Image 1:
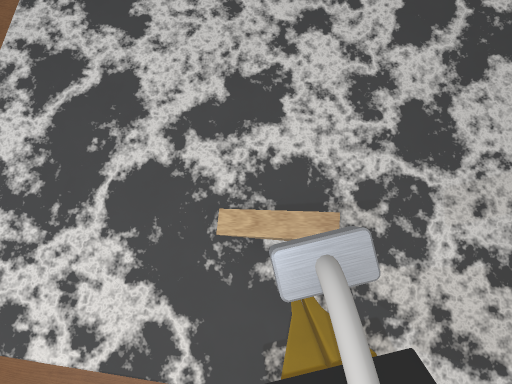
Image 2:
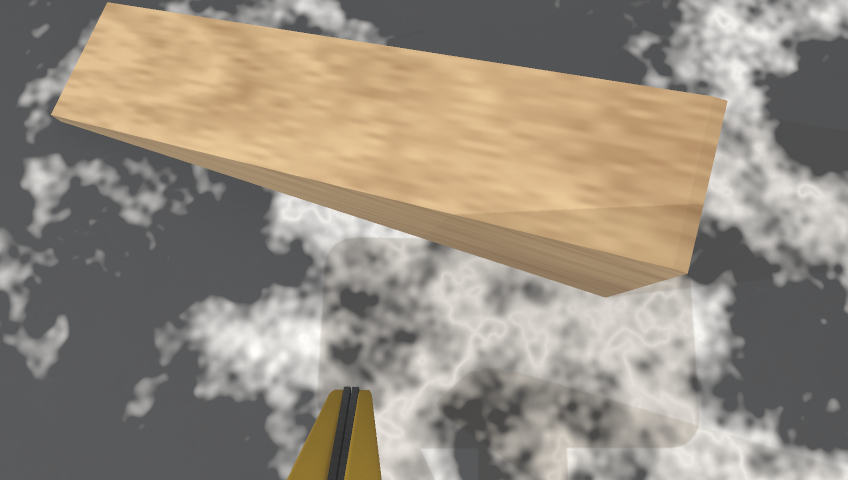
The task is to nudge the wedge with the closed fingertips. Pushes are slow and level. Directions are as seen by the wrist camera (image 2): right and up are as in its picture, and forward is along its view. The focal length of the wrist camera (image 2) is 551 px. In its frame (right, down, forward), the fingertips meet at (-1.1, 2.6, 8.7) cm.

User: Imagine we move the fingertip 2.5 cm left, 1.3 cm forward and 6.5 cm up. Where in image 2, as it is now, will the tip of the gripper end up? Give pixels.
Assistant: (221, 24)

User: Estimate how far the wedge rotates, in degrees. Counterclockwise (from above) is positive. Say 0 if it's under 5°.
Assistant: -21

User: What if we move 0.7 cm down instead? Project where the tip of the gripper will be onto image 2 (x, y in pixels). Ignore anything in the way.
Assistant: (352, 446)

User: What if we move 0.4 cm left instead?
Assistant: (326, 405)

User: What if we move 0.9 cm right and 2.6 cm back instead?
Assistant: (402, 476)

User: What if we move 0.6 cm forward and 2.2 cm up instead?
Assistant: (357, 265)
